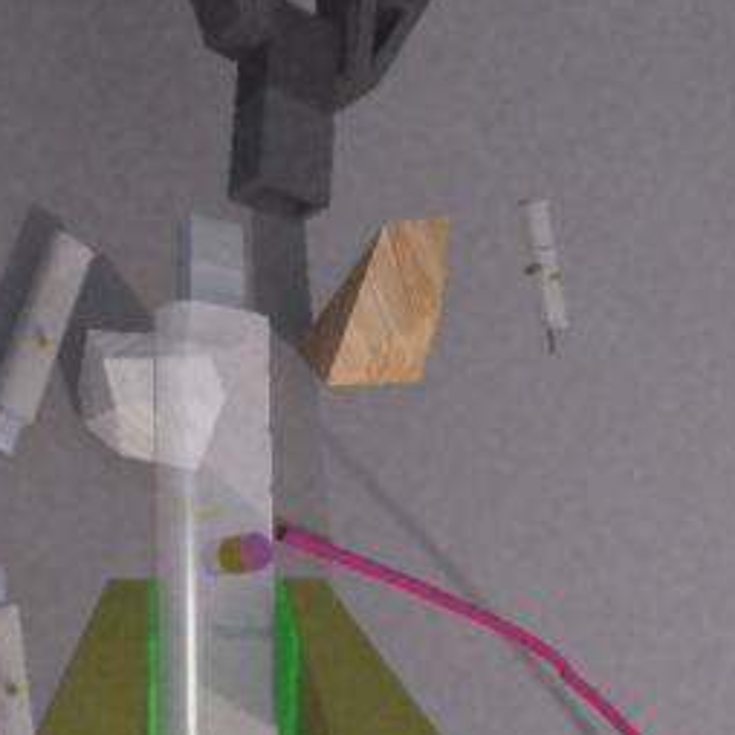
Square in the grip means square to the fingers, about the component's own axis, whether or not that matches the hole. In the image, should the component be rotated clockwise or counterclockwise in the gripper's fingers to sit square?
counterclockwise
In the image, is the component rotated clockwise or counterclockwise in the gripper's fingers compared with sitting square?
clockwise
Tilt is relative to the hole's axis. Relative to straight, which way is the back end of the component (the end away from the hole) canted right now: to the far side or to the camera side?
Far side
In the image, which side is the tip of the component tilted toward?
Left
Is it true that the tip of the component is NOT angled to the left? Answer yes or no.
no
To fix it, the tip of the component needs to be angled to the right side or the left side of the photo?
It needs to be angled to the right side.
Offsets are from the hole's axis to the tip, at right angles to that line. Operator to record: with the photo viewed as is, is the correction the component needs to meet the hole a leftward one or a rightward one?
Rightward
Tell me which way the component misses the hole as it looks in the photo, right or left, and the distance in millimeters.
Left, 9 millimeters
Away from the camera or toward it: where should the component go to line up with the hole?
Away from it
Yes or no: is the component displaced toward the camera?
Yes
